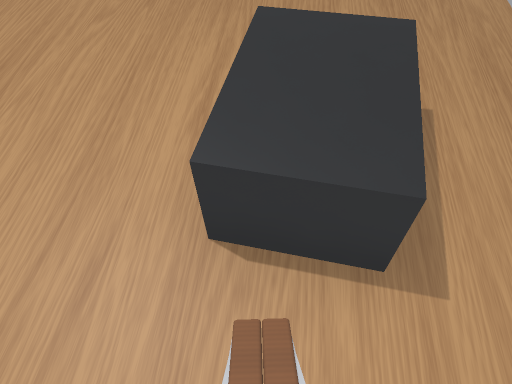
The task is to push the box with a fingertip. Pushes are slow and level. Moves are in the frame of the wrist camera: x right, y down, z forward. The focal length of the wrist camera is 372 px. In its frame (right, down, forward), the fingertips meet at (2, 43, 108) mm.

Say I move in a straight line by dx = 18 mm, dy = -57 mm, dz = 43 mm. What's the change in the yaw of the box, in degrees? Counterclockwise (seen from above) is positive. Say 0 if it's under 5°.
0

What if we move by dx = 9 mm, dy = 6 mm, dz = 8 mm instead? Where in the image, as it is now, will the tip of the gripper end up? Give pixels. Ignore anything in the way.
(290, 350)

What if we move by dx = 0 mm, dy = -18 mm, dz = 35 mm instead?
(260, 257)
